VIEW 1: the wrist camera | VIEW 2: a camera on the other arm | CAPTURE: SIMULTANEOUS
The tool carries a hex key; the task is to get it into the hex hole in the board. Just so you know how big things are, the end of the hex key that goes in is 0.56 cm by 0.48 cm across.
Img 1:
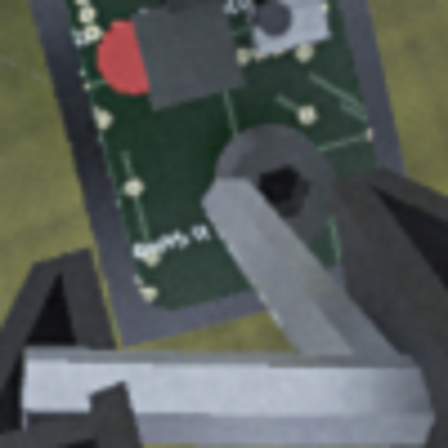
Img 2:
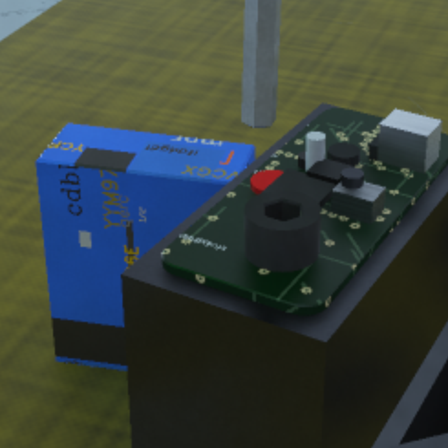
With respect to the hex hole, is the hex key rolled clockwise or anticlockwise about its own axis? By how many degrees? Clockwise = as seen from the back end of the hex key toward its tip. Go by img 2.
Clockwise, 17 degrees
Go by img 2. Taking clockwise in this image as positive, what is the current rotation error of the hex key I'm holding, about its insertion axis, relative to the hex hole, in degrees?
+17°
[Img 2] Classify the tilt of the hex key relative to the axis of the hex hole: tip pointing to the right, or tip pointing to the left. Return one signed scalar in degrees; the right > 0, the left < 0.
-1
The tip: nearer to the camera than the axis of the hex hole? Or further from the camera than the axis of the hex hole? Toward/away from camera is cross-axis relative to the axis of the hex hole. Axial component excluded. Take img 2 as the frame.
Further
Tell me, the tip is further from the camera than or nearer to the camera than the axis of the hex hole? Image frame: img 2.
Further
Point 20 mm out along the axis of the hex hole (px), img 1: (322, 245)
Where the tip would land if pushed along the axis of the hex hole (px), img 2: (258, 187)
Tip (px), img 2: (258, 122)
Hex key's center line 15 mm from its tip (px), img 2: (262, 32)
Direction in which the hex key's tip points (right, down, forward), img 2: [-0.08, 0.88, 0.46]
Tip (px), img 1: (229, 202)
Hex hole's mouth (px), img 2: (282, 209)
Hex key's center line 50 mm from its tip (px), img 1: (341, 351)
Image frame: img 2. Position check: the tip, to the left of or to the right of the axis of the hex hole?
Left
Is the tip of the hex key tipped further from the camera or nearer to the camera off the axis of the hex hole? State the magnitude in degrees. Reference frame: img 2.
Nearer, 2 degrees
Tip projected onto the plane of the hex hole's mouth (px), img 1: (212, 175)
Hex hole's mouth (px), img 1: (282, 194)
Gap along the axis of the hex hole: 11.9 mm
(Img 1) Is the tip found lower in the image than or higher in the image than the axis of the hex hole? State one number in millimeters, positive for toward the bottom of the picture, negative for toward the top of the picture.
-2.0
